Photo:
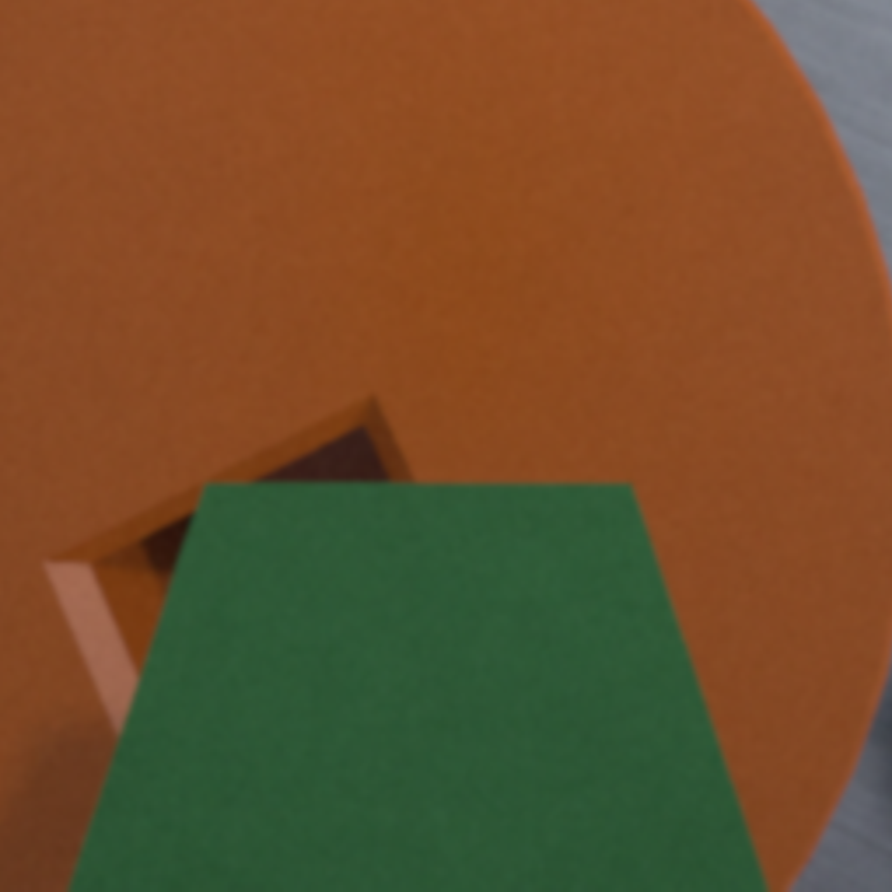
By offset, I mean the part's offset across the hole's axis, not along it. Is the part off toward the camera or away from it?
toward

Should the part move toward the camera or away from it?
away

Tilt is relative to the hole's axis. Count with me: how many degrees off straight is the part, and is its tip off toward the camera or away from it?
6 degrees, toward the camera.

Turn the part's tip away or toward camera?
away

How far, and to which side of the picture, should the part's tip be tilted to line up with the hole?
5° to the right

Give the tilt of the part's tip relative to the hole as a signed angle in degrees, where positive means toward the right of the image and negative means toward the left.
-5°

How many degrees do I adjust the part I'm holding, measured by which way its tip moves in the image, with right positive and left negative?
5°

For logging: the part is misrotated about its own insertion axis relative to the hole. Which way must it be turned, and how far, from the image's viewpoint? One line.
counterclockwise 27 degrees

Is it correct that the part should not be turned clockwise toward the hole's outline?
Yes

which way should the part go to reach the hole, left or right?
left
